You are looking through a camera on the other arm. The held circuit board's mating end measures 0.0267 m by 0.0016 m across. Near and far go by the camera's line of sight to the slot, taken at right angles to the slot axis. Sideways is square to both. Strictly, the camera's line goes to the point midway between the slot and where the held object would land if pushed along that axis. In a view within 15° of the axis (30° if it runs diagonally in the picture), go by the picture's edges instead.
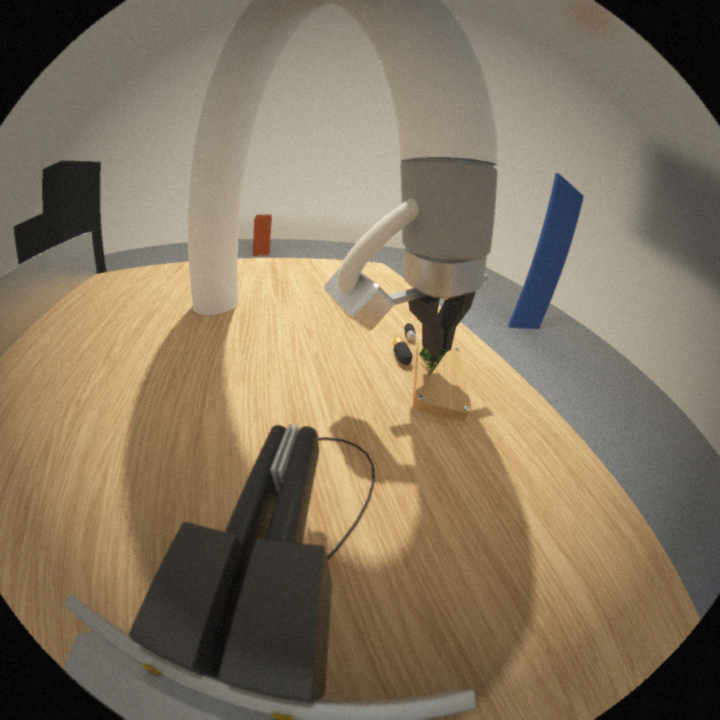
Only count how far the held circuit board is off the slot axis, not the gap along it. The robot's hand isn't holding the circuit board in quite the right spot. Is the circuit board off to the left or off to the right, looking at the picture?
It's off to the left.
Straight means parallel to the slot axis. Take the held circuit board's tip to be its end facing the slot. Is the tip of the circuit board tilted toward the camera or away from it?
away
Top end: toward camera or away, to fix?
away
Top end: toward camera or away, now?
toward
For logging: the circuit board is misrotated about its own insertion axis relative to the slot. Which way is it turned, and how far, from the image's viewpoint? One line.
counterclockwise 39 degrees
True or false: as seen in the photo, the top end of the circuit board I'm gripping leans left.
False
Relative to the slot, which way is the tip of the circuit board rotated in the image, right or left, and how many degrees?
Left, 10 degrees
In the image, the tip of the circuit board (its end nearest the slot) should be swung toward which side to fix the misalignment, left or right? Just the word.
right
